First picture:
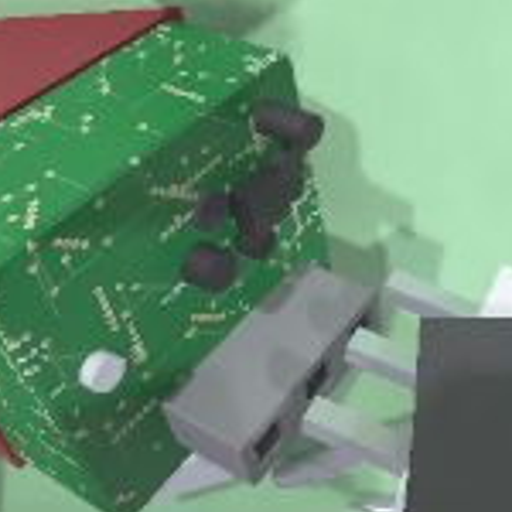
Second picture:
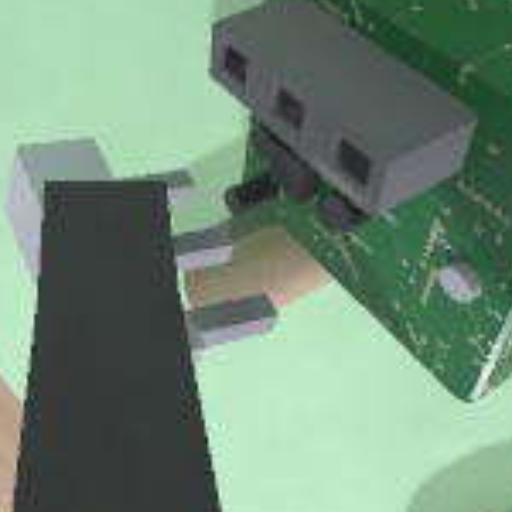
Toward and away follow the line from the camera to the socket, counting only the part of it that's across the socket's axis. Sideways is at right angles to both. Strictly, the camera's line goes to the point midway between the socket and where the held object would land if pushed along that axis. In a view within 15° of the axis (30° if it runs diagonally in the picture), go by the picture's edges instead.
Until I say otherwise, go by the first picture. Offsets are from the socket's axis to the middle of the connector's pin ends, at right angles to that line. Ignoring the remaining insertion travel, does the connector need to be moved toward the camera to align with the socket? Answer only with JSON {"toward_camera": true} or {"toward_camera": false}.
{"toward_camera": false}
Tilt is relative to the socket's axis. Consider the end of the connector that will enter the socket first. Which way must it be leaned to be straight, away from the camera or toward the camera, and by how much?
Away from the camera, 15°
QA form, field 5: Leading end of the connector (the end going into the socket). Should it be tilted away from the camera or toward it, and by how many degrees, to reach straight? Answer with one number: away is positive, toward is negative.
15°
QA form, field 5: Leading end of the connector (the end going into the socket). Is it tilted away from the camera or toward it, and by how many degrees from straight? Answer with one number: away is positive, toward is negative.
-15°
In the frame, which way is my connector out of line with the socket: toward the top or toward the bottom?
top
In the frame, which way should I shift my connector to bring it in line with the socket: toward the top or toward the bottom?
bottom
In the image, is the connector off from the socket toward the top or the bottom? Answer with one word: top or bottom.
top
